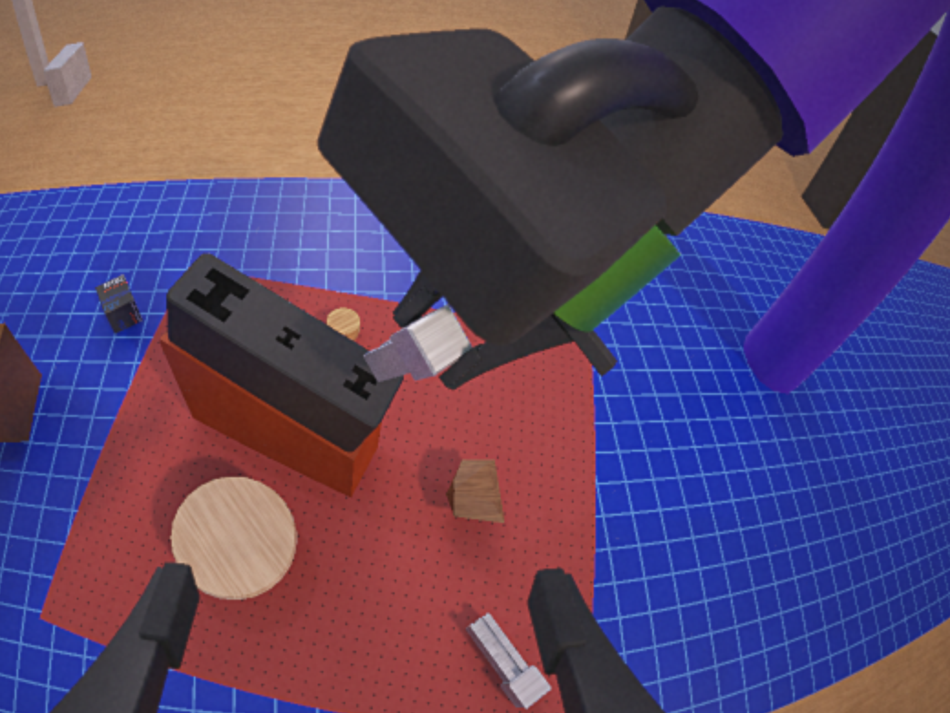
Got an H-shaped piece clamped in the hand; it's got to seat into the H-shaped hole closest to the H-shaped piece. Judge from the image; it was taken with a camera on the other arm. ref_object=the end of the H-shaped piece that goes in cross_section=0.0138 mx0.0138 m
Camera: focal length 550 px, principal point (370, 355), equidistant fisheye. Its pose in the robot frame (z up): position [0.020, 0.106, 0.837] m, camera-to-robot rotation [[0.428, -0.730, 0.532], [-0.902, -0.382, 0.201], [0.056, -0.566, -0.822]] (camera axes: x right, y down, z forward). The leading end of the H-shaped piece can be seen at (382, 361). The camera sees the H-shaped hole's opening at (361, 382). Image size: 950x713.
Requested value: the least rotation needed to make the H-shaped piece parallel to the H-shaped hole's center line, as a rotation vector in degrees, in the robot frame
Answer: [-10, 14, 4]
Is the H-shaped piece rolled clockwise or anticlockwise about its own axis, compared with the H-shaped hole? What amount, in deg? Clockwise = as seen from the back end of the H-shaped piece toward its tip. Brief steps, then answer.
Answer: Across its tip, its midline runs from (375, 349) to (389, 373)
Matched to the H-shaped hole, that would run from (371, 353) to (393, 369)
So it's rolled about 25° clockwise
Answer: Clockwise, 25°
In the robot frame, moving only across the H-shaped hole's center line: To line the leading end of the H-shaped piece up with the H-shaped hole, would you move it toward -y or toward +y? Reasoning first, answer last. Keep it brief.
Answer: Move to the right ≈ -2.9 mm, along [0.45, -0.86, -0.24]
Move toward the bottom of the picture ≈ 0.1 mm, along [-0.89, -0.43, -0.12]
y: -2.9 × -0.86 + 0.1 × -0.43 = 2.5 mm
Answer: +y
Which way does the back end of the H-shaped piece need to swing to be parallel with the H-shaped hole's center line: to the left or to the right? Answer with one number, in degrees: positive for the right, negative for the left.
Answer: -3
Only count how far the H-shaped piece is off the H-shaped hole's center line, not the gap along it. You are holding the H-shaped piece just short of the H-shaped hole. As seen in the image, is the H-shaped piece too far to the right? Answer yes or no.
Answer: Yes
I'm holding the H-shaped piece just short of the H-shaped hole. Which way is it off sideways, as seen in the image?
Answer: Right.
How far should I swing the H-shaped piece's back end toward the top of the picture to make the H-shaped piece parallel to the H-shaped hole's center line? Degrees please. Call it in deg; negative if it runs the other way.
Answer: 18
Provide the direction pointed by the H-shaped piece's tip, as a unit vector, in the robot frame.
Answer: [0.25, 0.43, -0.87]
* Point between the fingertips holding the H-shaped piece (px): (425, 350)
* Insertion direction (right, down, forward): [-0.30, 0.44, 0.85]
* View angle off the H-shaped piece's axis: 22°
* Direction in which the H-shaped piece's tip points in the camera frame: [-0.33, 0.14, 0.93]
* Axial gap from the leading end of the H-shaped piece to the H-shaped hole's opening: 24.5 mm
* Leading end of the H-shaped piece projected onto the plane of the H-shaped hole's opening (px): (366, 382)
